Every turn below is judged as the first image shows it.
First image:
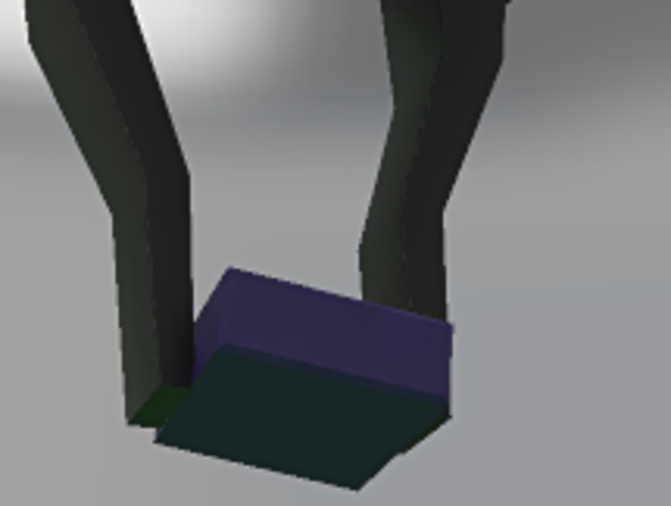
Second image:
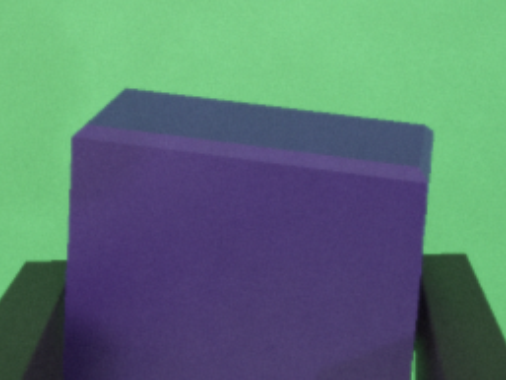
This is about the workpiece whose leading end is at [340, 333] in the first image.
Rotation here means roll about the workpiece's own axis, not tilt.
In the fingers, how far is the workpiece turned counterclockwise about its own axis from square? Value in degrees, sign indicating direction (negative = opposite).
-10
